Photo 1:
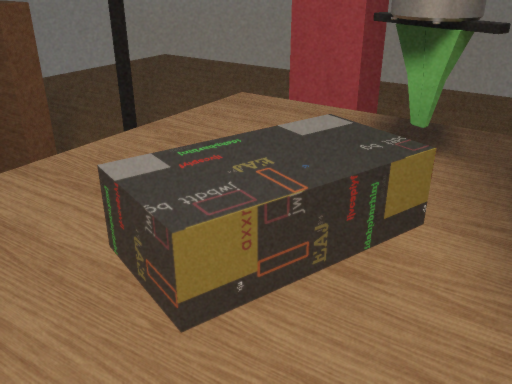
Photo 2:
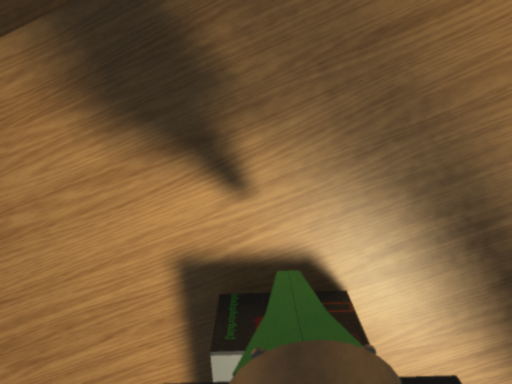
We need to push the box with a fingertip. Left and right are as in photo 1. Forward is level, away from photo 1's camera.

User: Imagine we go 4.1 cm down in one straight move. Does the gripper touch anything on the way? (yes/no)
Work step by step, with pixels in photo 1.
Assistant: Path of the gripper's tip: [419, 125] to [411, 176]
Height above the table: 4.8 cm to 0.6 cm
Nothing is in the way.
Answer: no
